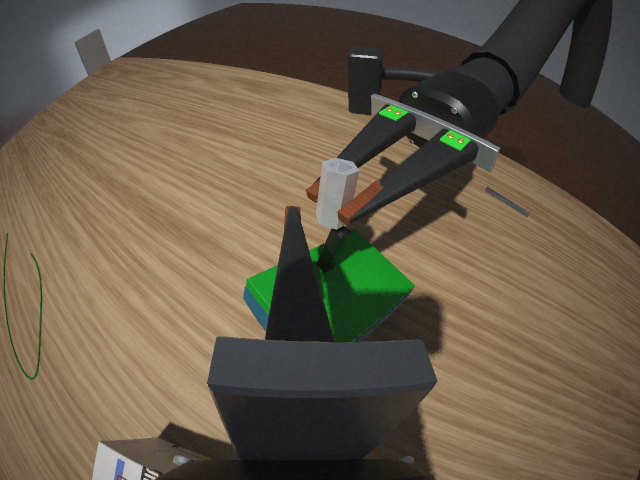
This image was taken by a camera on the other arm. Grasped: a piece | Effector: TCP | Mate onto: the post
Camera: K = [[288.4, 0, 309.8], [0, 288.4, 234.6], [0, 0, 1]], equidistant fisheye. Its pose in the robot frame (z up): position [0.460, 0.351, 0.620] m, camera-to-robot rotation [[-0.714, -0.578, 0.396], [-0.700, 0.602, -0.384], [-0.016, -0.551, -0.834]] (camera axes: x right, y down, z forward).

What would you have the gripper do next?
Swing the piece's tail end 10° right, pivoting on its leading end. Move the piece 8.1 mm right. Then push it straight on.

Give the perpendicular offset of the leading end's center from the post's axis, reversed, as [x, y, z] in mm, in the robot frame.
[-7.3, -3.1, -1.5]

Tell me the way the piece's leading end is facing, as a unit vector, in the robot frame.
[-0.11, 0.27, -0.96]

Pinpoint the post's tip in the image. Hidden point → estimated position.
[342, 228]

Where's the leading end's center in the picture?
[331, 219]

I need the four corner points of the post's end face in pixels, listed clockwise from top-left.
[333, 226], [342, 222], [350, 230], [342, 234]

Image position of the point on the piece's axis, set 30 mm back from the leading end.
[339, 175]

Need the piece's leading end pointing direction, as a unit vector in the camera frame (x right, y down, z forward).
[-0.09, 0.75, 0.65]

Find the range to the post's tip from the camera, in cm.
17.6 cm

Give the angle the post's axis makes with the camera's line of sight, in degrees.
53°

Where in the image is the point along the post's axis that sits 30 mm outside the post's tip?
[360, 189]

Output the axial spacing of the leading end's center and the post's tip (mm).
3.4 mm

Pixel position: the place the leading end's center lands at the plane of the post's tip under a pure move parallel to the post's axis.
[330, 223]

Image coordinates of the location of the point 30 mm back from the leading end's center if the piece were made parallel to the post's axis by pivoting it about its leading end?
[348, 178]
